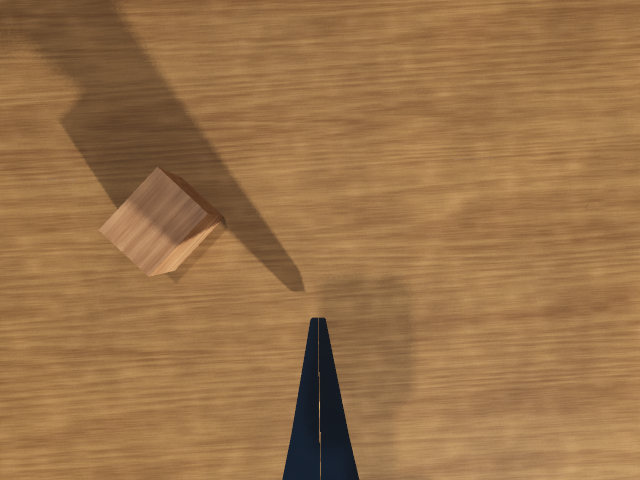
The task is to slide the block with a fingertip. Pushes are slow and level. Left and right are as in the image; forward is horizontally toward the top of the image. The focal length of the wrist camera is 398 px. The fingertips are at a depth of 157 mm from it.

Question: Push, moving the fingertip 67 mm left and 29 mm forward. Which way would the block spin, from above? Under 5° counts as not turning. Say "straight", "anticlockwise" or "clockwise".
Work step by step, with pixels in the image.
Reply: The push goes from [318, 321] to [147, 248].
In the image, it goes mostly left.
The center of mass is at [166, 223].
The push's line passes below the center of mass.
Pushing left, below the center of mass, turns it clockwise.
Answer: clockwise
